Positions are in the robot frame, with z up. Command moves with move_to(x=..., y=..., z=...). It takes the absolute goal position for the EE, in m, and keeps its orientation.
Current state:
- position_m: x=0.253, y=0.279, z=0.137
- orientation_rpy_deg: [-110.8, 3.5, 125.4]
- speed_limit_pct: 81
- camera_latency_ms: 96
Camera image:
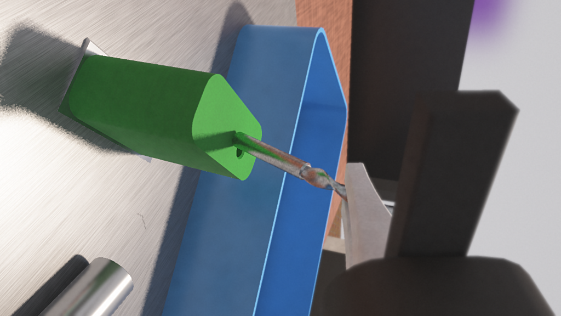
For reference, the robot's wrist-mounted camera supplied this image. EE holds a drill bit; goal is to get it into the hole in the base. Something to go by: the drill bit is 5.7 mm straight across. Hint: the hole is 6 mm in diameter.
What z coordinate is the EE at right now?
0.137 m
